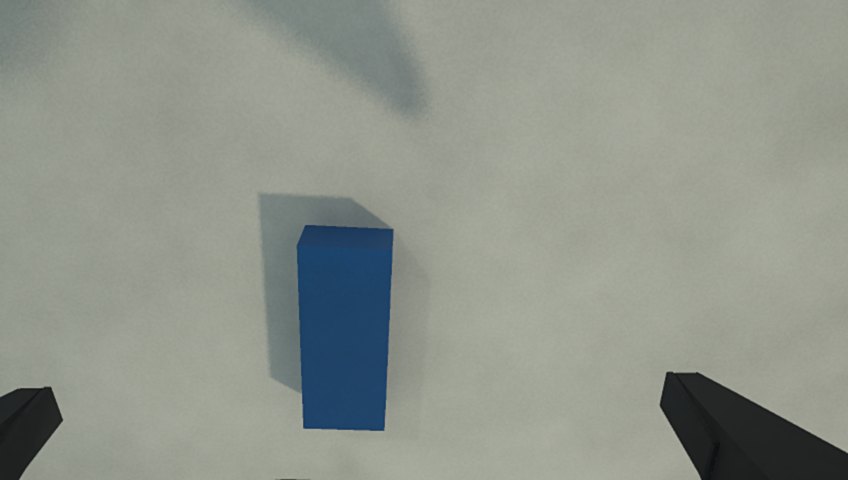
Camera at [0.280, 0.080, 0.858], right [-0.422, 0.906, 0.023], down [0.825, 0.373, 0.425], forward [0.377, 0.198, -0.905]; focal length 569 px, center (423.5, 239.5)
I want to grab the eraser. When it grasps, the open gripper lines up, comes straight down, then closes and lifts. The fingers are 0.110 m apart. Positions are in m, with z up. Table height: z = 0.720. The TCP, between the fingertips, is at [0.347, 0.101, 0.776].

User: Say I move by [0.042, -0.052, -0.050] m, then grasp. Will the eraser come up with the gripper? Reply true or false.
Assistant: false

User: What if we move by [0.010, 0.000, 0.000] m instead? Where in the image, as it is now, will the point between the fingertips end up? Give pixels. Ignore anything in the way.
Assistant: [342, 433]

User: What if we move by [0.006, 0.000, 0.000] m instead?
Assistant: [350, 418]

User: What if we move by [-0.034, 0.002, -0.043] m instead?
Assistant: [441, 165]

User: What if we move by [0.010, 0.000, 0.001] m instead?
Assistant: [342, 437]
